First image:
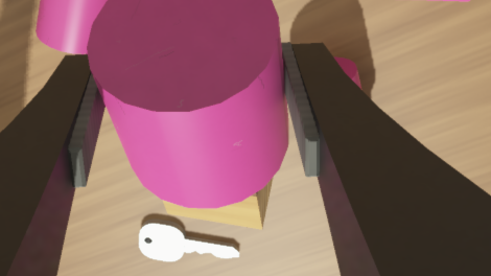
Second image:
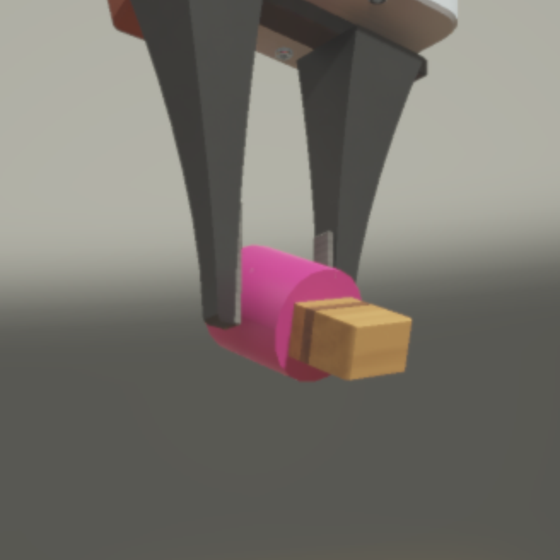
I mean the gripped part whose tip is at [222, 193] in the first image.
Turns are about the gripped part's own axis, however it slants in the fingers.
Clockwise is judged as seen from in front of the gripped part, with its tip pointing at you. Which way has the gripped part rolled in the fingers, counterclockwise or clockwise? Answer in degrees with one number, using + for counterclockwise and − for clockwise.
16
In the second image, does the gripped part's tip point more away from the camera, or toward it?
toward
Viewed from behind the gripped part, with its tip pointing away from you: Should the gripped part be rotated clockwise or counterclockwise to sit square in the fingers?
counterclockwise
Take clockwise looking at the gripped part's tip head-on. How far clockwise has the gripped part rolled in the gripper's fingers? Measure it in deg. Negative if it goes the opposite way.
-16
